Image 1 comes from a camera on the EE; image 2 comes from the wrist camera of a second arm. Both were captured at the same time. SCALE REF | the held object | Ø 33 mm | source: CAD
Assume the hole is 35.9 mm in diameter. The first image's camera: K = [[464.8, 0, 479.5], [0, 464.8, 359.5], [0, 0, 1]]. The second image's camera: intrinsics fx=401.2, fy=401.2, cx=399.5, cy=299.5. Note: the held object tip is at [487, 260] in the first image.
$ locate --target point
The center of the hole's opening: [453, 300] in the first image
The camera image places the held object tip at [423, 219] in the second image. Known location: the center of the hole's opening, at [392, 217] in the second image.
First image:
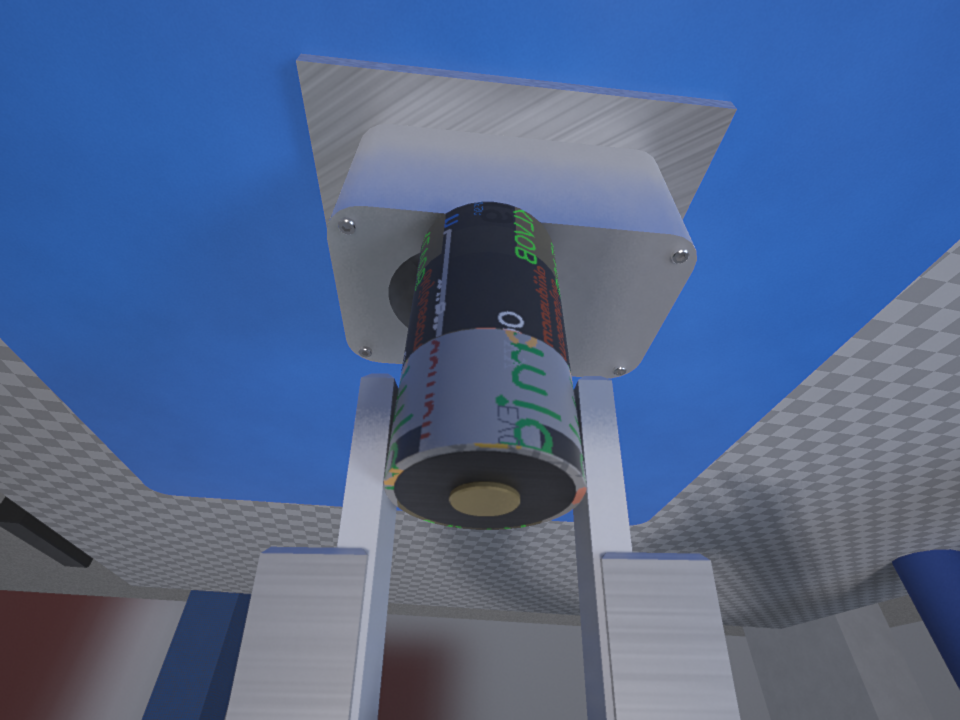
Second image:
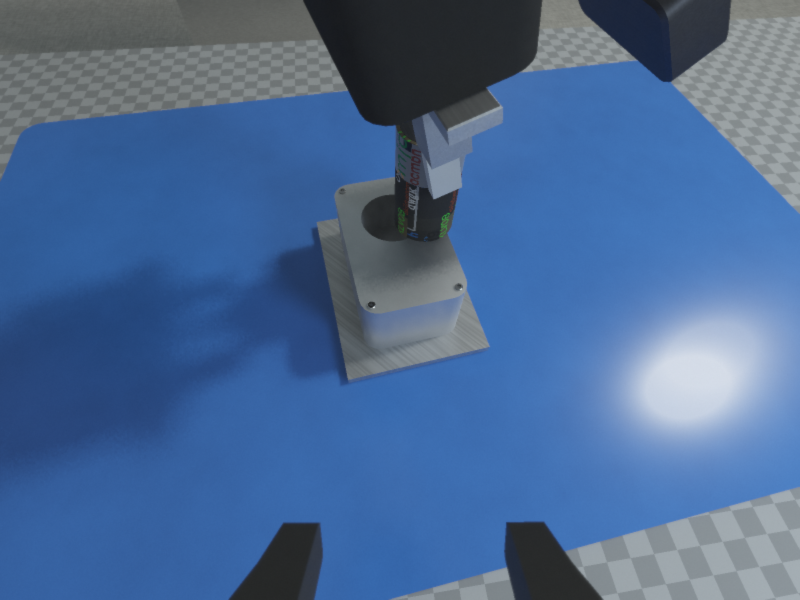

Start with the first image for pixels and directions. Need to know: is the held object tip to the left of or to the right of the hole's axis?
right
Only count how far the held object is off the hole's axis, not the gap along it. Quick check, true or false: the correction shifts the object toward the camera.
False
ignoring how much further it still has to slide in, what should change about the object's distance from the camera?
make it farther
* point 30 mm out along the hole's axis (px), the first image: [447, 388]
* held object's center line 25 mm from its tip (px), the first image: [486, 334]
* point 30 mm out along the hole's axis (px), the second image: [392, 176]
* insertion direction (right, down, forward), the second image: [-0.02, 0.52, 0.86]
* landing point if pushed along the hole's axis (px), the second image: [422, 221]
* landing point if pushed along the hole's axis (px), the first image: [487, 255]
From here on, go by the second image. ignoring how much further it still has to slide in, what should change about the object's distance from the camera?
make it farther
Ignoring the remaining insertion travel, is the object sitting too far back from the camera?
No.
